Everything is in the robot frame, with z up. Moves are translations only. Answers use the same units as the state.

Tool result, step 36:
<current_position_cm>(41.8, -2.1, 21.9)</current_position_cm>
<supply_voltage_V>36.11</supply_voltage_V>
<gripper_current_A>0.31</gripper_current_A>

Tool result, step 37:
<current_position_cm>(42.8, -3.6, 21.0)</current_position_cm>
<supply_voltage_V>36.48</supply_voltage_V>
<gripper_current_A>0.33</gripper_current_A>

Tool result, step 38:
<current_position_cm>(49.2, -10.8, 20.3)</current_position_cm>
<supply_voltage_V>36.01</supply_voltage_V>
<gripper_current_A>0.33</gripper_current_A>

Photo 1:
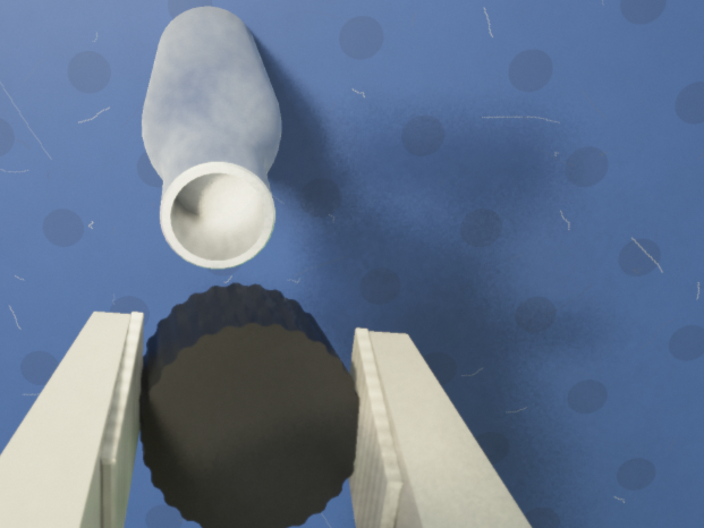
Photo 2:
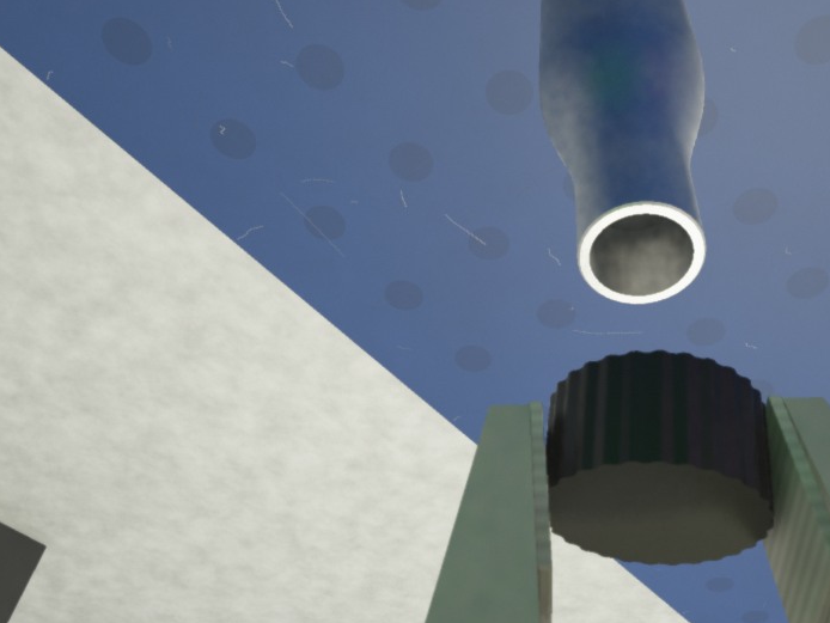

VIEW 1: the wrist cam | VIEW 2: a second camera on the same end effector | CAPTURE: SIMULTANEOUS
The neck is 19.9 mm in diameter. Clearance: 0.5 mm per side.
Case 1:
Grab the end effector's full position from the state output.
(49.2, -10.8, 20.3)
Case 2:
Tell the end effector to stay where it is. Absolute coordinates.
(49.2, -10.8, 20.3)
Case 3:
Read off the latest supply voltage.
36.01 V
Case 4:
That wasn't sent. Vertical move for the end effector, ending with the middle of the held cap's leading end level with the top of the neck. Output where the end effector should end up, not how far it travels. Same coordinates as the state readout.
(49.2, -10.8, 16.5)
